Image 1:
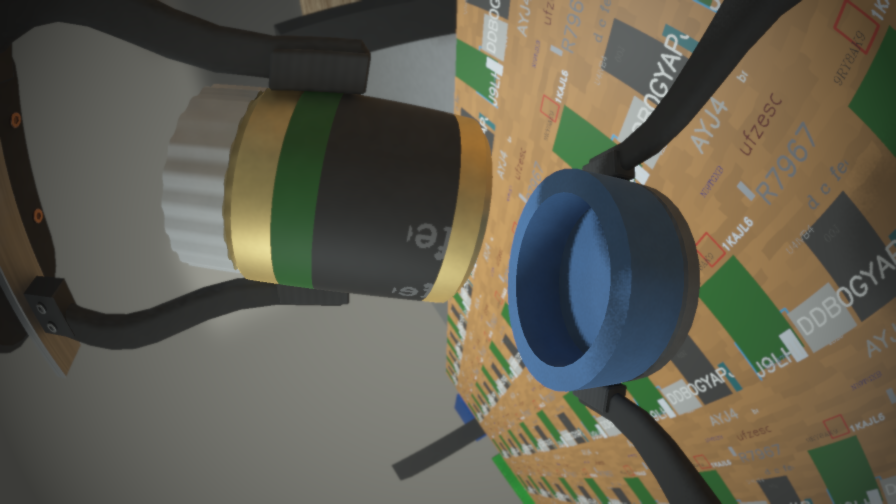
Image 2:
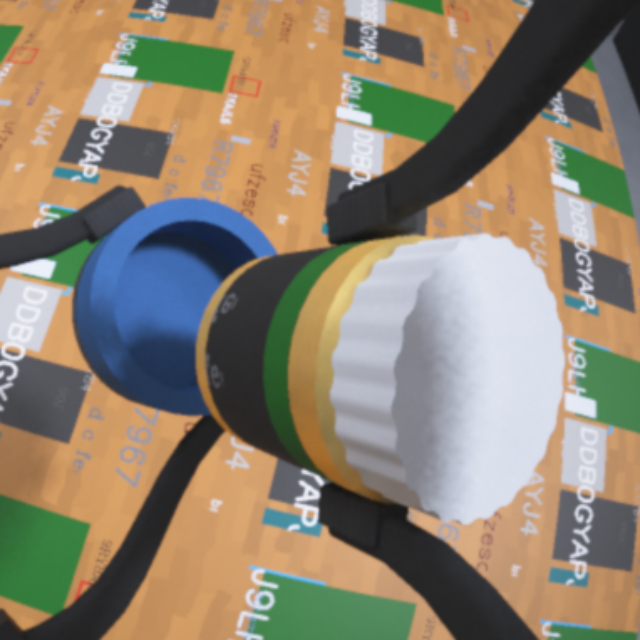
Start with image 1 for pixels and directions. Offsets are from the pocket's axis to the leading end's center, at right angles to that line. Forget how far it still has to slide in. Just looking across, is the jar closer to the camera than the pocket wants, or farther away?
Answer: farther away
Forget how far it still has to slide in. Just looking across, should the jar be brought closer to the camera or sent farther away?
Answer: closer
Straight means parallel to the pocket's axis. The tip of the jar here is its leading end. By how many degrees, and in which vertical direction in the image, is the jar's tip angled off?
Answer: 4° down
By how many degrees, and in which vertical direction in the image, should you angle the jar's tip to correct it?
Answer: 4° up
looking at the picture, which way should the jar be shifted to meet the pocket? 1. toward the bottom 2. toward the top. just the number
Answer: 1
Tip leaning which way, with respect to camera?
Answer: Away from the camera.
